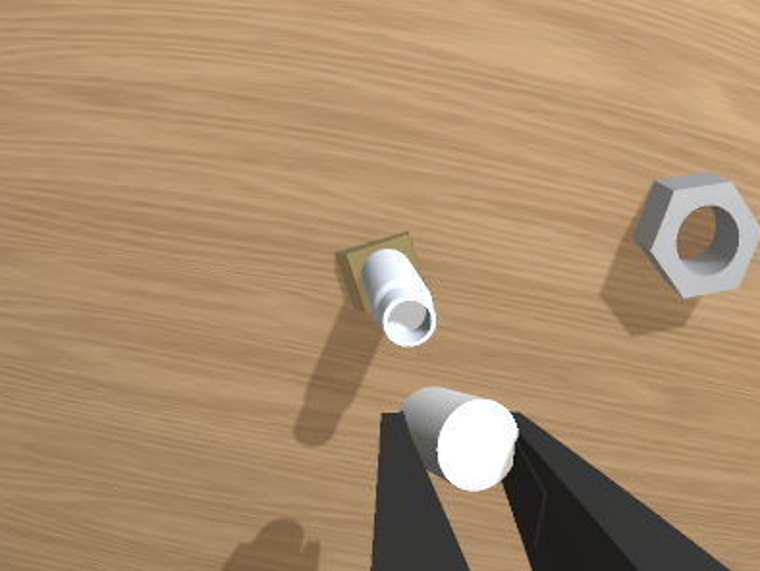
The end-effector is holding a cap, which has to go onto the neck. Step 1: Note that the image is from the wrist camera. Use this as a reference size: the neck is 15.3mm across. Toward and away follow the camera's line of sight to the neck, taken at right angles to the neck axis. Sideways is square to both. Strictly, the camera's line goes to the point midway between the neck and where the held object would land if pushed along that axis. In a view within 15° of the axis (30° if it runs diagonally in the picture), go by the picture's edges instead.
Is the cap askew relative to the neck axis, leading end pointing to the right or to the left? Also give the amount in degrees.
left, 19.4°
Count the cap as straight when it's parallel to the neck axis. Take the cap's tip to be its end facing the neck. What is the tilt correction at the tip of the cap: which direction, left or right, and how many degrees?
Right, 19.4°
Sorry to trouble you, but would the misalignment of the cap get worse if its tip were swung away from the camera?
Yes
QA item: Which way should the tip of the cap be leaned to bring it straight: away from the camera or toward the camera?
The tip should be leaned 10.0° toward the camera.
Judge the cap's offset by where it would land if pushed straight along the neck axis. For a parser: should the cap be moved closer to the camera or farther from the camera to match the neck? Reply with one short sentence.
It should be moved closer to the camera.
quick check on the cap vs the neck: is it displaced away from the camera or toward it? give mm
away from the camera, 13 mm
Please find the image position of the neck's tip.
(409, 322)
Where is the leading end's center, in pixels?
(431, 426)
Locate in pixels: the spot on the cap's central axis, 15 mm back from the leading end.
(459, 437)
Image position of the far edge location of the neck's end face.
(419, 345)
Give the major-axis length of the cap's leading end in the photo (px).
81 px
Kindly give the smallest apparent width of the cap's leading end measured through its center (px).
71 px
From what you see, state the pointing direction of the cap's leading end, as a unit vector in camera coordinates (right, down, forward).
[-0.24, -0.09, 0.97]
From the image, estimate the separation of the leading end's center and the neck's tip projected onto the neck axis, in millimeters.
36 mm
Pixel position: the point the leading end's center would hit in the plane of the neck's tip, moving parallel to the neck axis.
(410, 369)
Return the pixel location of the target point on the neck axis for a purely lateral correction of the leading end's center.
(432, 371)
